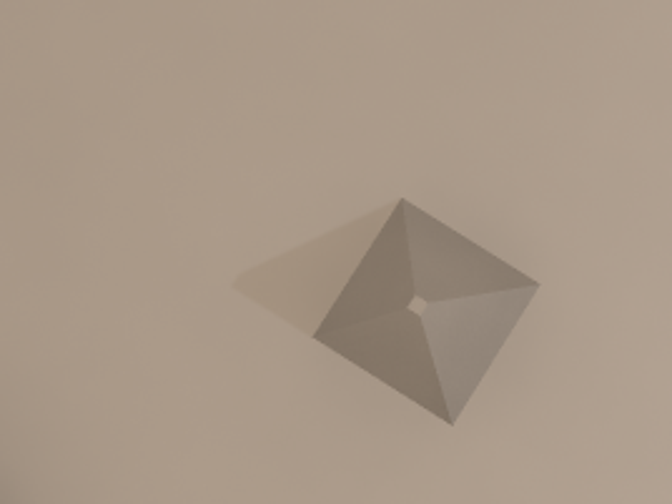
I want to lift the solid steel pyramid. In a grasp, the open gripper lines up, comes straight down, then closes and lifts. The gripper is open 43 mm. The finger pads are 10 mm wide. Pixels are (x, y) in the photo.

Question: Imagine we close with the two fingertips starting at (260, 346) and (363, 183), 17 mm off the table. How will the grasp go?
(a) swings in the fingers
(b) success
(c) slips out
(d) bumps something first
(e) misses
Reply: e
